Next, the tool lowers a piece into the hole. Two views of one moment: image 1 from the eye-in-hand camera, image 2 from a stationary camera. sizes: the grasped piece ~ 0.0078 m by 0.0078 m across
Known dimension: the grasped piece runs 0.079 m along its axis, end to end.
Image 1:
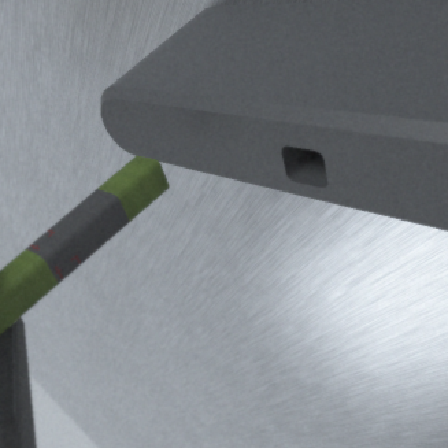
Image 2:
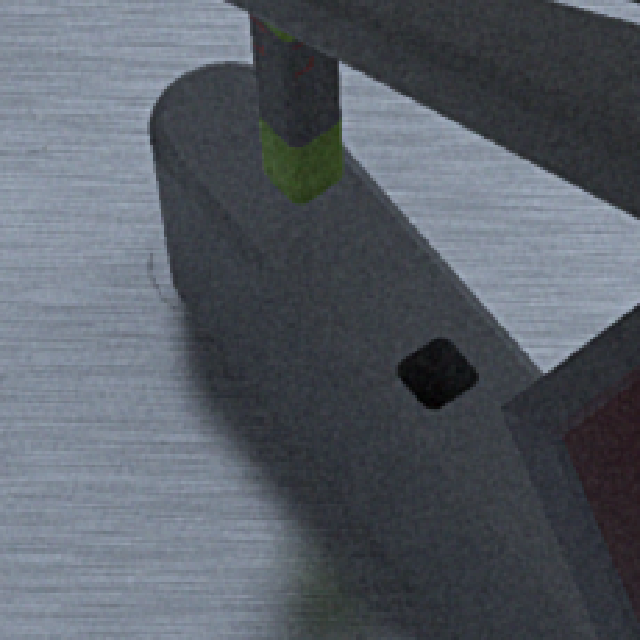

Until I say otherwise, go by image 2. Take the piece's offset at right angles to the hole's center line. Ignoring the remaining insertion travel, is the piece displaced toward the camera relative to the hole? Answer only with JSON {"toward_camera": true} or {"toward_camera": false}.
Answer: {"toward_camera": false}
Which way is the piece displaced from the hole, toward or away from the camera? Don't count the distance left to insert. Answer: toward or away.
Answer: away
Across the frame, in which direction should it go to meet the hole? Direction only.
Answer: right
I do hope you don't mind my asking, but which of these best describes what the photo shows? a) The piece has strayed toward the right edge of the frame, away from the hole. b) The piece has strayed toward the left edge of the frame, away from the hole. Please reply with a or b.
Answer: b
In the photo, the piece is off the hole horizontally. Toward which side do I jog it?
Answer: The right side
